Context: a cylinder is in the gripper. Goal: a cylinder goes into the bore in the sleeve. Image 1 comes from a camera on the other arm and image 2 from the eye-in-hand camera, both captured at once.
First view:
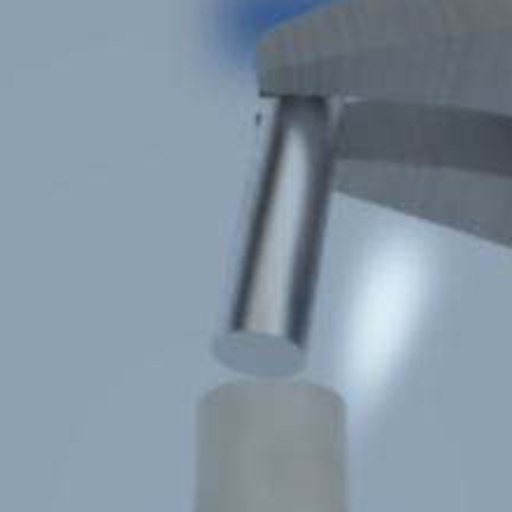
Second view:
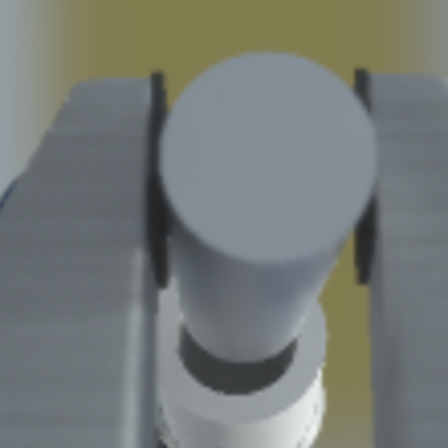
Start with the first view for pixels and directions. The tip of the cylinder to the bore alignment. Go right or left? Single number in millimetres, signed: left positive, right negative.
-1.9
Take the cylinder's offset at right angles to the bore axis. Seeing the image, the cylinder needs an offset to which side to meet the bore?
The right
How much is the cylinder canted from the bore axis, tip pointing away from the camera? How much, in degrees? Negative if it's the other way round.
-1
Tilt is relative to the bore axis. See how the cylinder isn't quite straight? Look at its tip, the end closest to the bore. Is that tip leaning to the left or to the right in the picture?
Left
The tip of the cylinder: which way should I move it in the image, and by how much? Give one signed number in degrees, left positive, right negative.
-9°
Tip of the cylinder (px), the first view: [258, 355]
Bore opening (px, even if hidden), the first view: [270, 409]
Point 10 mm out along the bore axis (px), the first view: [270, 350]
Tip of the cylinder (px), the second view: [243, 299]
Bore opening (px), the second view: [236, 335]
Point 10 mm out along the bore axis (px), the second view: [236, 313]
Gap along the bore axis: 9.6 mm
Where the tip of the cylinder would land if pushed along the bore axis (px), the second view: [243, 321]
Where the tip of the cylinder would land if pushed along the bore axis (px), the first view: [258, 411]
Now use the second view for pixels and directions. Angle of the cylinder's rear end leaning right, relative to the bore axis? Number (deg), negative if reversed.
1
